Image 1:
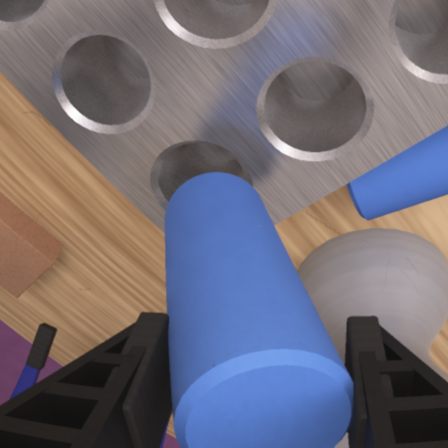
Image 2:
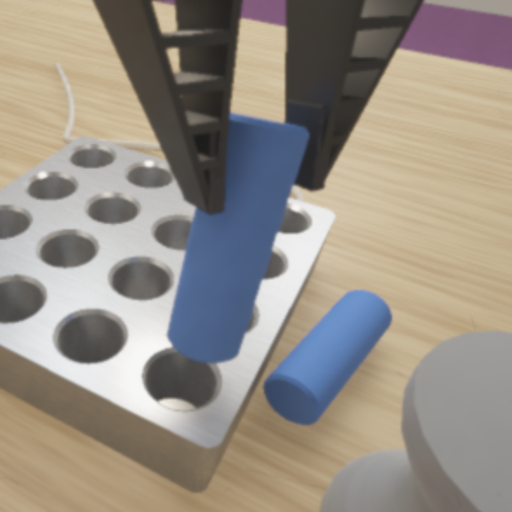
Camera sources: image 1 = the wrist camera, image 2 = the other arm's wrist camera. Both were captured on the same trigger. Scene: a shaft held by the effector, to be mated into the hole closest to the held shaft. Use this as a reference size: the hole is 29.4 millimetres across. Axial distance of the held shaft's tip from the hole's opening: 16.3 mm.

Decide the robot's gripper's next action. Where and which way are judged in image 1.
Tilt the shaft's rear end 10° to the left and 19° further from the camera, pivoting on its leading end. Move the shaft 6.8 mm to the left and 2.7 mm further from the camera. Then guide it straight in.
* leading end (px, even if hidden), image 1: [214, 218]
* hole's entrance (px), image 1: [200, 186]
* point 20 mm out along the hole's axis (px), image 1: [187, 226]
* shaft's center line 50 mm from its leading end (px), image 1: [239, 315]
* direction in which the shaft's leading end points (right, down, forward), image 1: [-0.26, -0.33, 0.91]
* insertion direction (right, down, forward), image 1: [0.02, -0.56, 0.83]
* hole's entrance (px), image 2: [181, 376]
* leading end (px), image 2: [201, 345]
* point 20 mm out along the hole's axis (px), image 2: [186, 345]
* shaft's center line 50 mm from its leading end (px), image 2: [236, 219]
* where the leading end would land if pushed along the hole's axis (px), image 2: [197, 370]
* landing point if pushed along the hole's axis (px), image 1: [223, 185]
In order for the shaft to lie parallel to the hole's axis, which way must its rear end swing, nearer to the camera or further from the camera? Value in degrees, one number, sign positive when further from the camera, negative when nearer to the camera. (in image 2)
-21
